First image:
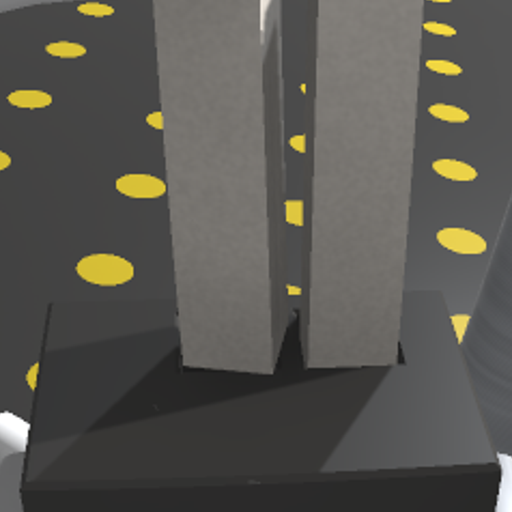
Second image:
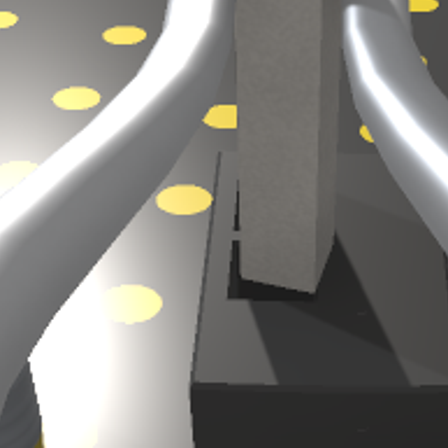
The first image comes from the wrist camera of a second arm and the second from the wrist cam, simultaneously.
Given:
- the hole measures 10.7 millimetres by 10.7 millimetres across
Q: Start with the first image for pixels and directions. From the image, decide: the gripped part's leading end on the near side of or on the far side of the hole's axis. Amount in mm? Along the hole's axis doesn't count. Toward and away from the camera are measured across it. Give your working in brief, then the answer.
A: The first image: tip at (237, 346), hole at (226, 339)
The second image: tip at (287, 263), hole at (273, 270)
Let g be the gap along the axis, d the offset away from the first image's camera, and s the offset to the right in the first image
s ≈ 1.2 mm
In the first image it looks -0.8 mm out along the axis: 0.81 g + 0.58 d = -0.8
In the second image it looks 1.9 mm across the axis (right is positive): -1.0 d + 0.08 s = 1.9
Solving: g = 0.3 mm, d = -1.8 mm
Final answer: 1.8 mm to the near side

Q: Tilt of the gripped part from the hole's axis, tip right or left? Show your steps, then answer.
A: Tip at (237, 346)
30 mm back along its center line: (224, 102)
If it were straight, that would be at (234, 100)
The difference has a component of 10.9 px left
At about 10.1 px/mm, that's 10.9 / 10.1 = 1.1 mm
Its tail end leans asin(1.1 / 30) = 2° that way, so its tip points right
Final answer: right

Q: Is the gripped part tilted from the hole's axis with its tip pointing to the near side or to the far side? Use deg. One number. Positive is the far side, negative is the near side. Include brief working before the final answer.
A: If it were straight, the gripped part would be seen about 54° from end-on
It's seen about 53° from end-on
Its tail end leans 54 - 53 = 1° to the near side, so its tip points to the far side
Final answer: 1

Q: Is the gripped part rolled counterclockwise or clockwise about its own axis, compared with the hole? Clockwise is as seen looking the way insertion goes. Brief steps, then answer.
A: Across its tip, its midline runs from (198, 343) to (276, 350)
Matched to the hole, that would run from (197, 349) to (276, 344)
So it's rolled about 14° clockwise
Final answer: clockwise

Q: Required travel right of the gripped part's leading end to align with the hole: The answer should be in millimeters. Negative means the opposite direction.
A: -1.2

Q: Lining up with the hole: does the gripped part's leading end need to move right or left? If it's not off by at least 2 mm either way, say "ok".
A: ok
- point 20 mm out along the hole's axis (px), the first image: (224, 184)
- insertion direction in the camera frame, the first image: [-0.01, 0.85, 0.52]
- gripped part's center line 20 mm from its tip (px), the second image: (288, 151)
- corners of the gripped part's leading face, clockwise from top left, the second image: (265, 235), (328, 247), (311, 292), (246, 278)
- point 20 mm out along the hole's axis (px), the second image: (272, 155)
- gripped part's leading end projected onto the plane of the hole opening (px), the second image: (287, 265)
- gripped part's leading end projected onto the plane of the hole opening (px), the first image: (237, 349)
